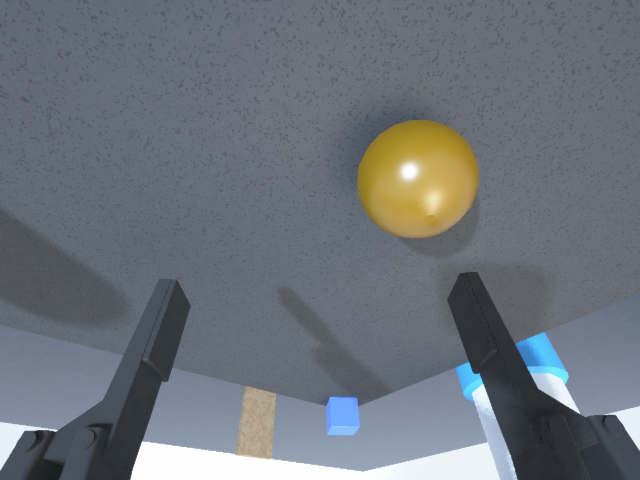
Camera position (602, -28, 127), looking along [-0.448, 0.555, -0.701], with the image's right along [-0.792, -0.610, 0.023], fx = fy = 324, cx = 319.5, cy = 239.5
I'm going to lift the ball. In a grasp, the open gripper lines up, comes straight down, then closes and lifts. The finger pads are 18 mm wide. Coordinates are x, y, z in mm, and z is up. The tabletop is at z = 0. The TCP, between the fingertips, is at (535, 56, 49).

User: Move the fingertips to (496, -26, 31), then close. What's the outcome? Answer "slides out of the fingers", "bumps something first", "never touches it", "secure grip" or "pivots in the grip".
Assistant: bumps something first

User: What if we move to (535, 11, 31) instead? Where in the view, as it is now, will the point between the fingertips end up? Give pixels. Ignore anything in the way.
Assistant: (393, 190)

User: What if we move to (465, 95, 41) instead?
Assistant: (372, 351)

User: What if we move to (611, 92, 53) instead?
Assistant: (88, 272)
